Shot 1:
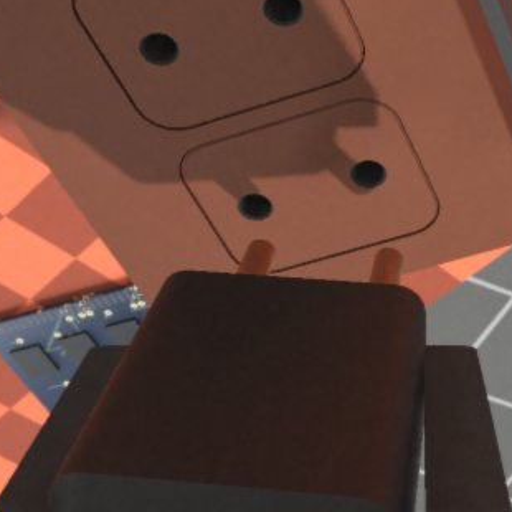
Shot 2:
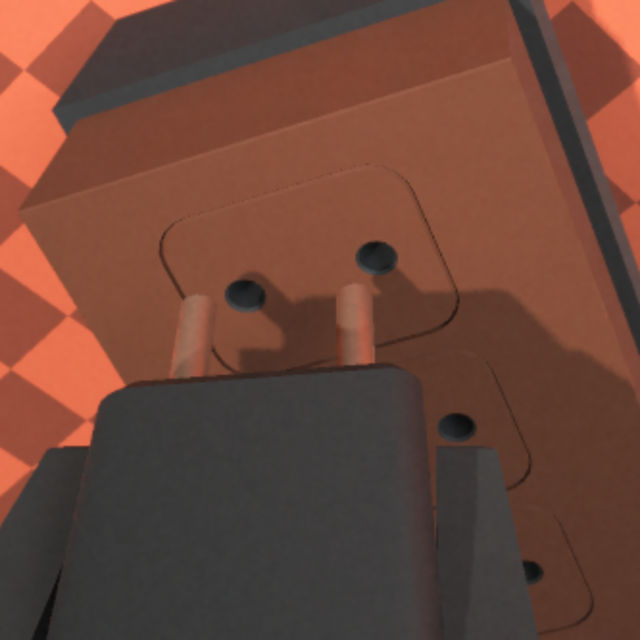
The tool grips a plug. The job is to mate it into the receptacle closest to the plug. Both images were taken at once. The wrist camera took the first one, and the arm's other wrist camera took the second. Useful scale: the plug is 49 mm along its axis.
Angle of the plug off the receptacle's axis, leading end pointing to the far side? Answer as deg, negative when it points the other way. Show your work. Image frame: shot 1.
If it were straight, the plug would be seen about 48° from end-on
It's seen about 40° from end-on
Its tail end leans 48 - 40 = 8° to the near side, so its leading end points to the far side
=> 8
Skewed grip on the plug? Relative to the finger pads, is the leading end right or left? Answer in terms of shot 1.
Right
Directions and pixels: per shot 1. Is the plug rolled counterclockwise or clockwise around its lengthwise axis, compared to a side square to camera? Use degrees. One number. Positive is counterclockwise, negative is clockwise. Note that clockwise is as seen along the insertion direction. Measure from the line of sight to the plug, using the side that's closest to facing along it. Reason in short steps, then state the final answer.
Across its leading end, its midline runs from (248, 248) to (403, 258)
Square to the camera, that would run from (250, 230) to (400, 277)
So it's rolled about 16° counterclockwise
=> 16
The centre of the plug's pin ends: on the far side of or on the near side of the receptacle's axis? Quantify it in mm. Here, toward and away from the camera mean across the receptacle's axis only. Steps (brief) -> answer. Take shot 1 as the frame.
Shot 1: leading end at (325, 253), receptacle at (311, 190)
Shot 2: leading end at (277, 297), receptacle at (310, 277)
Let g be the gap along the axis, d the offset away from shot 1's camera, and s the offset to the right in shot 1
s ≈ 3.4 mm
In shot 1 it looks 8.5 mm out along the axis: 0.7 g + 0.72 d - 0.01 s = 8.5
In shot 2 it looks 3.0 mm out along the axis: 0.65 g - 0.76 d + 0.04 s = 3.0
Solving: g = 8.5 mm, d = 3.5 mm
=> Far side, 3.5 mm
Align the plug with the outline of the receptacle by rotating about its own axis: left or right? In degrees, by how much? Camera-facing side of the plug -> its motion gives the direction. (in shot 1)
Left, 20 deg
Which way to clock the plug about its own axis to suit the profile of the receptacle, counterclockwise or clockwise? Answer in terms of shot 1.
Counterclockwise
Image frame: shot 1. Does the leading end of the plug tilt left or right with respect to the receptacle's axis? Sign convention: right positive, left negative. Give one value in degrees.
7
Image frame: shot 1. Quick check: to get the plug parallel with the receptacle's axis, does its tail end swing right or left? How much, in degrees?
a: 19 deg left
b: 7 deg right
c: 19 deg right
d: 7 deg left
b
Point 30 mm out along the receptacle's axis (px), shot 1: (285, 369)
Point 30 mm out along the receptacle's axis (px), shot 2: (272, 471)
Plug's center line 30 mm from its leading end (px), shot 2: (262, 549)
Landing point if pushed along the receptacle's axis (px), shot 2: (287, 252)
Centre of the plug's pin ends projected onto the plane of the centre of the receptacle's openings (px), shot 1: (330, 210)
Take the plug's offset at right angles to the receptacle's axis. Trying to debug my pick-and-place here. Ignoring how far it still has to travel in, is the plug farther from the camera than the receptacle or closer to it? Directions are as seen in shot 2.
Closer
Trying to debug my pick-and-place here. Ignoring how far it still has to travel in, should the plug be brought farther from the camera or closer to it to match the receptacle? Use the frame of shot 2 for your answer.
Farther
